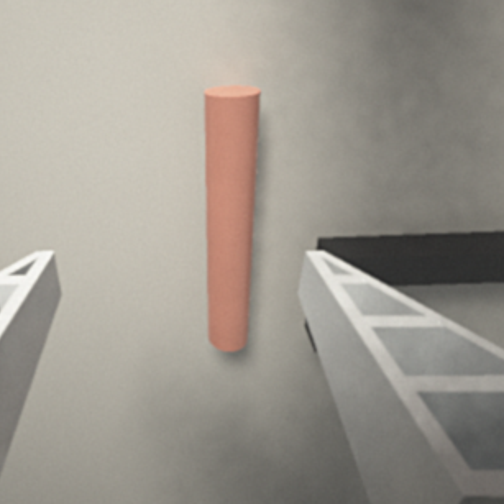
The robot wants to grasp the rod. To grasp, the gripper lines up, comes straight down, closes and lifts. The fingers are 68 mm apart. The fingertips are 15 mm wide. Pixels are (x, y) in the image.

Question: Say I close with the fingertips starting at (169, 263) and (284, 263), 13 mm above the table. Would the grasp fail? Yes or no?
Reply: No
